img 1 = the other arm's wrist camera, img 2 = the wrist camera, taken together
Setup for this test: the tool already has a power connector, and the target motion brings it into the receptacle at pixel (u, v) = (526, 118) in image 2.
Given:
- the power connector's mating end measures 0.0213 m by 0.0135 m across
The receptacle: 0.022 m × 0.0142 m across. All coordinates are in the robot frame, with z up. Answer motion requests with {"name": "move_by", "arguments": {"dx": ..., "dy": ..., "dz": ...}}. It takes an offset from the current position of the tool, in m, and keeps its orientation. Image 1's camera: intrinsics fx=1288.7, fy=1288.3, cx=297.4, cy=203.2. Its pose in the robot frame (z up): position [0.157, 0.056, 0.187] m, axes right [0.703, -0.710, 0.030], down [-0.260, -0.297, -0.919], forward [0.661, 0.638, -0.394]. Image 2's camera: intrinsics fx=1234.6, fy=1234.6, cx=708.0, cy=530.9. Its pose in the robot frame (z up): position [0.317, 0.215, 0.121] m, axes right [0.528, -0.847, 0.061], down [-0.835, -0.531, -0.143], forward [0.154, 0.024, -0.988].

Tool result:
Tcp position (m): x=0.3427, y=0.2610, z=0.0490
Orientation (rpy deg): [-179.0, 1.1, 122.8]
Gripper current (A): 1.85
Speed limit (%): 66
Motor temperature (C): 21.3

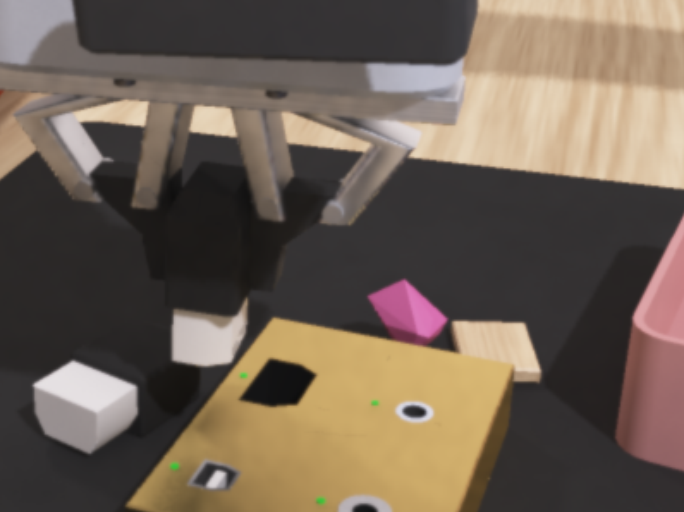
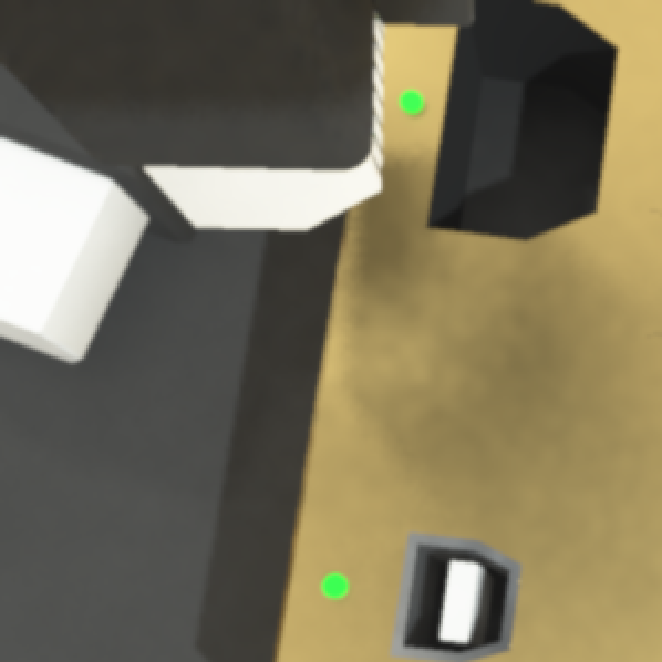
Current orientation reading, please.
[-179.0, 1.1, 122.8]
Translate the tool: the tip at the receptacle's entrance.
{"name": "move_by", "arguments": {"dx": 0.0125, "dy": -0.0119, "dz": -0.0113}}
